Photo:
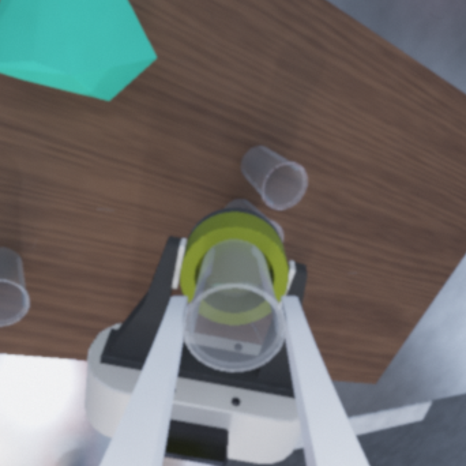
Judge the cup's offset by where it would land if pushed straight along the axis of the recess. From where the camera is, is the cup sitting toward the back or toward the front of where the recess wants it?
front

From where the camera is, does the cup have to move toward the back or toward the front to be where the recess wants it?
back
